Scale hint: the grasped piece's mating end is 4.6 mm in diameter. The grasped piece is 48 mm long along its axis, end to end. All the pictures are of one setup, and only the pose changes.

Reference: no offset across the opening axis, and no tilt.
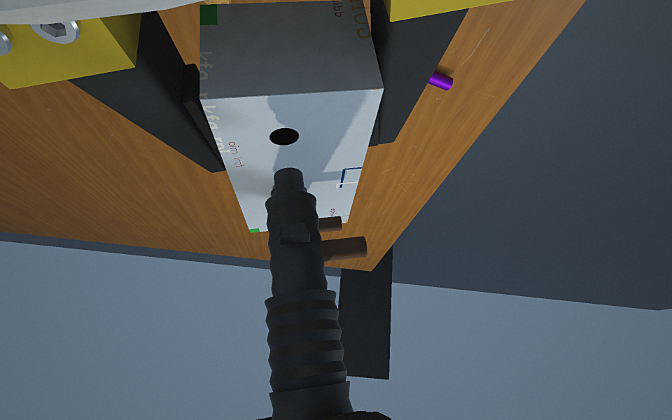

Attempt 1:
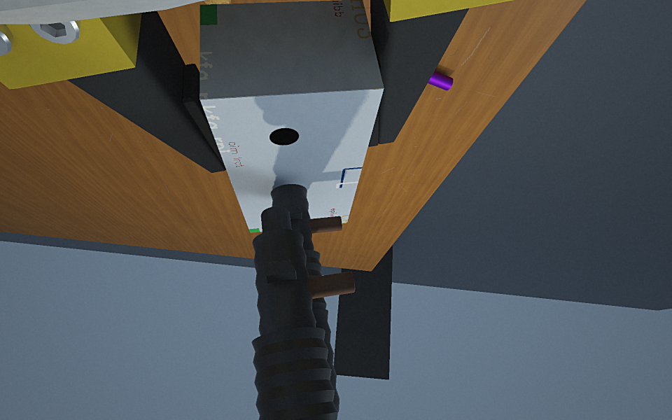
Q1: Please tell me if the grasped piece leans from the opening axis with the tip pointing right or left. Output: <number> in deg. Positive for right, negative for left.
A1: -2

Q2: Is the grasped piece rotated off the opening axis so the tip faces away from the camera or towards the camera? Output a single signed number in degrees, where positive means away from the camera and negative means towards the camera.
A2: 6

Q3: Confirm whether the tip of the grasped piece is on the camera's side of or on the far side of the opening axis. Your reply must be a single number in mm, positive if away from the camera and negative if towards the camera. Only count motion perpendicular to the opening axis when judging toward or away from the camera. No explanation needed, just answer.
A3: 3.6

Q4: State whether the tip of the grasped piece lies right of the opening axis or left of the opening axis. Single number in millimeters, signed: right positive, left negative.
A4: -2.6

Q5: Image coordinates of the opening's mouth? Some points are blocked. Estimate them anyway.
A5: (284, 136)

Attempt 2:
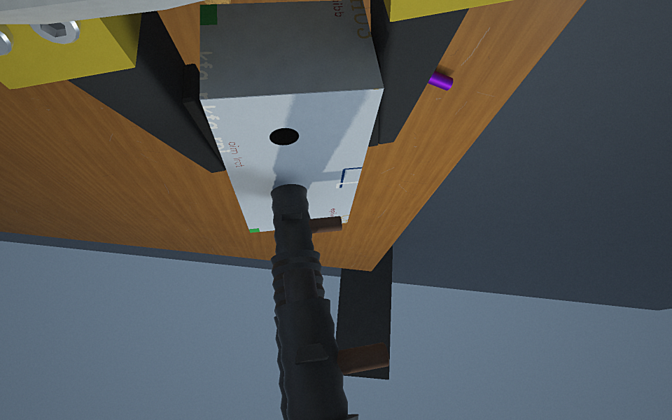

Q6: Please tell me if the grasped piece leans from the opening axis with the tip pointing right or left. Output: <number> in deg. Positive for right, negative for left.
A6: -2

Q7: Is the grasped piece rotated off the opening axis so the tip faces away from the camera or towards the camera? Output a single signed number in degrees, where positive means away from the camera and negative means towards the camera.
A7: 2

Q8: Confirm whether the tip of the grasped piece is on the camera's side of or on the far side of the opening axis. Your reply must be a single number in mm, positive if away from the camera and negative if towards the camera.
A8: 1.8

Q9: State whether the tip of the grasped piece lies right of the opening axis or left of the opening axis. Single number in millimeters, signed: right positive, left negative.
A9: 0.0

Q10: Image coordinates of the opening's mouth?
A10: (284, 136)

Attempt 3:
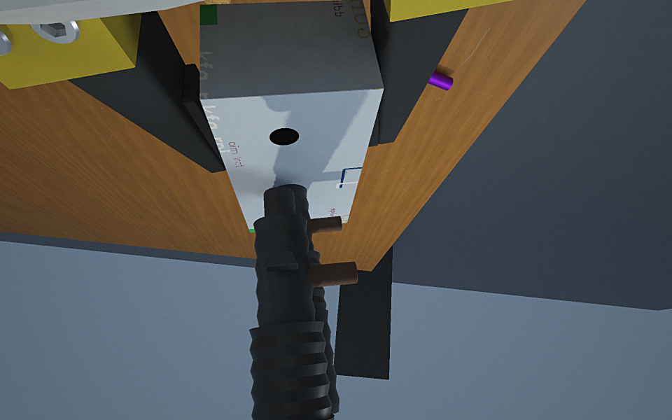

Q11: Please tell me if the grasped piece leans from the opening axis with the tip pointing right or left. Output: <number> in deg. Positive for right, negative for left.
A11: 1

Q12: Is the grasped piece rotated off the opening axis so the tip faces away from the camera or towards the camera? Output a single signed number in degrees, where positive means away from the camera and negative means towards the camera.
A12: -3

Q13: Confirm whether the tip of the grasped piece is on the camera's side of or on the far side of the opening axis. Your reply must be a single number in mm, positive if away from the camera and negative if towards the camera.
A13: -1.0

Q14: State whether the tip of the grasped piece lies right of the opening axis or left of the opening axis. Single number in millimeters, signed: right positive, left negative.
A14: -1.7

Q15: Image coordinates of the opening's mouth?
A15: (284, 136)

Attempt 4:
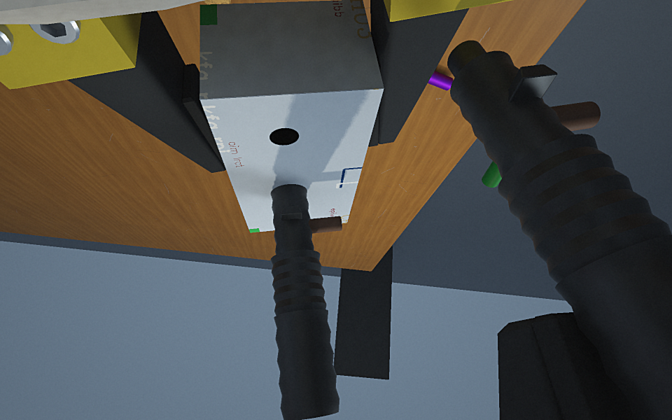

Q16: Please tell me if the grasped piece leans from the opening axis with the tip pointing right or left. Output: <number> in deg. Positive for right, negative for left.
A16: -9

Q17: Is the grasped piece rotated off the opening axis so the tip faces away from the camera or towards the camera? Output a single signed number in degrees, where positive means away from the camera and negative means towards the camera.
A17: 7

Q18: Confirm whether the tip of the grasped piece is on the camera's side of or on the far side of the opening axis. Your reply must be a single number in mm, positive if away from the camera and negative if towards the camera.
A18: -9.7

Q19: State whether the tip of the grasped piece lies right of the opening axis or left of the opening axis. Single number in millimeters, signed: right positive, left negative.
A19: 28.0

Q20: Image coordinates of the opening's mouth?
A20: (284, 136)

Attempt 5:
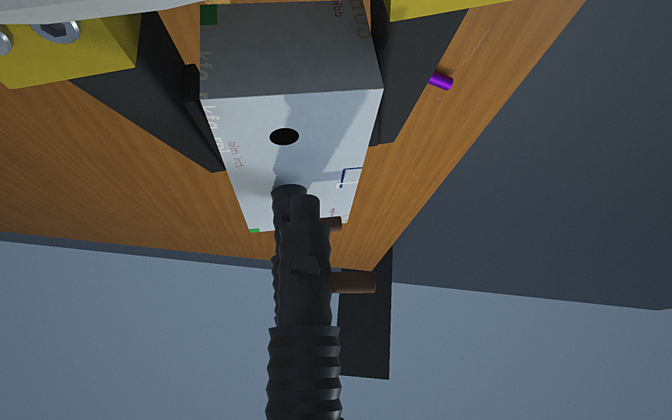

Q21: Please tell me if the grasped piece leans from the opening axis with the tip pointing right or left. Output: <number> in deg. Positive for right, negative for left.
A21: 6

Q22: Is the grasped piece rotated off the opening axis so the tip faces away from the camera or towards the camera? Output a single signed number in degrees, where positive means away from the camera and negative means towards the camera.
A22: -1

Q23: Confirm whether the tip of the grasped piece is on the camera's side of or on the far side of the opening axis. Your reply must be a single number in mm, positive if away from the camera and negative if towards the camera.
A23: 1.5

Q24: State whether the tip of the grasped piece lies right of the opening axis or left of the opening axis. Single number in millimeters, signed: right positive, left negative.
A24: 2.3

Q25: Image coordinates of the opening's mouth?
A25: (284, 136)

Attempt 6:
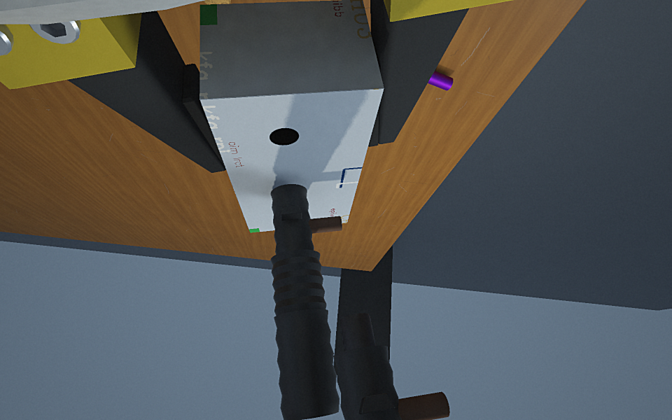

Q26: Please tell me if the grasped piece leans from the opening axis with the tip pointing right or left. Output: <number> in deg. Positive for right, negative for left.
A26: -1

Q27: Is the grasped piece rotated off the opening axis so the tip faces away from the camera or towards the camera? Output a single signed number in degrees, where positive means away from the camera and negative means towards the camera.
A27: 6

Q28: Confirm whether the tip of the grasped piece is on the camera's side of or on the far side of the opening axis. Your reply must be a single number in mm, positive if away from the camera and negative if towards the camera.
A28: 5.4

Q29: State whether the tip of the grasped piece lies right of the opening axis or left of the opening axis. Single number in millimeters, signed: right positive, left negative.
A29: 7.4

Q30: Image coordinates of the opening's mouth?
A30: (284, 136)

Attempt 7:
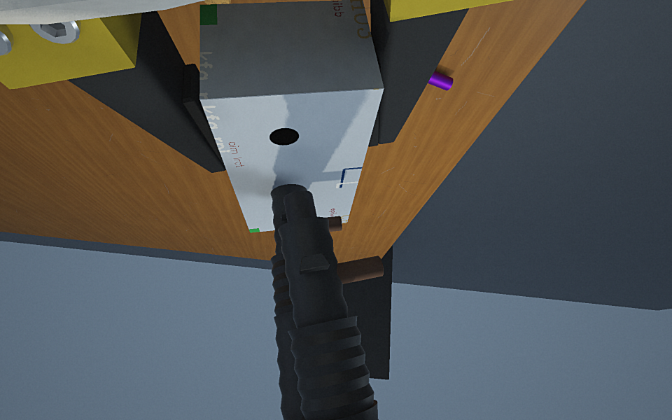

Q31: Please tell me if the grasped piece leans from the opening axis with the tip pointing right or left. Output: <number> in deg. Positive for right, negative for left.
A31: -4

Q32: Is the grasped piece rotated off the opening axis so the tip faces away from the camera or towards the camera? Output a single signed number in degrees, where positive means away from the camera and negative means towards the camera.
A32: -5

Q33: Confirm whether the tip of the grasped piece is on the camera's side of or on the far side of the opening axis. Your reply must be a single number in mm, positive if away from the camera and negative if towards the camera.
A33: 0.6

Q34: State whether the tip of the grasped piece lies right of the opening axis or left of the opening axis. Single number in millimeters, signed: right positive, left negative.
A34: 1.2

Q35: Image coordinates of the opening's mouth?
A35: (284, 136)
